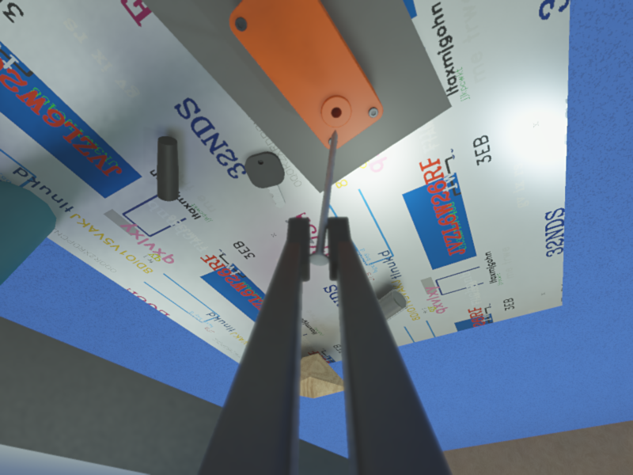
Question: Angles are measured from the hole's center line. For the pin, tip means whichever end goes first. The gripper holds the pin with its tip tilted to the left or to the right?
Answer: The tip is tilted to the right.

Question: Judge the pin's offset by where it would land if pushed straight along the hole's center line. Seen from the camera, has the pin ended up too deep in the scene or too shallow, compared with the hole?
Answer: Too shallow

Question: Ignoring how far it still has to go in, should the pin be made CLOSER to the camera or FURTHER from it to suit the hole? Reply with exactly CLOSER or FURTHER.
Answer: FURTHER

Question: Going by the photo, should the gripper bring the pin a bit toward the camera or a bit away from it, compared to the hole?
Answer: A bit away from the camera, 1.1 mm.

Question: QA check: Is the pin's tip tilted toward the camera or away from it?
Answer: The tip is tilted 10° toward the camera.

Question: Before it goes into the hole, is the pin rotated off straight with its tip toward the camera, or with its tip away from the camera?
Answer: It's rotated with its tip toward the camera.

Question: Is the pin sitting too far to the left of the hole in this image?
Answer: Yes

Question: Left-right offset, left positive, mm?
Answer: 1.6 mm
